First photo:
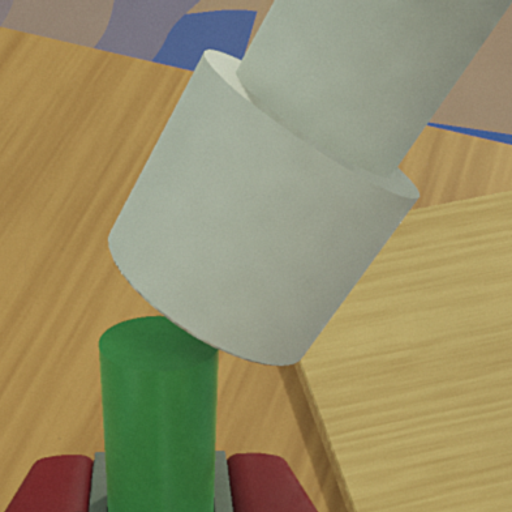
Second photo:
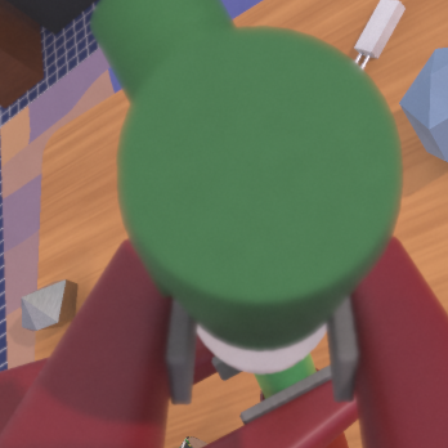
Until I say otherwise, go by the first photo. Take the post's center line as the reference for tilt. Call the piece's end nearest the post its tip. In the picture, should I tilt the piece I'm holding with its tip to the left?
No
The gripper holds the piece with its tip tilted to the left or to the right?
The tip is tilted to the left.
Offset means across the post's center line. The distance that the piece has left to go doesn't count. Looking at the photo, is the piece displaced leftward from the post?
No
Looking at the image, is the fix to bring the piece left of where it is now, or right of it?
The fix is to bring it left.
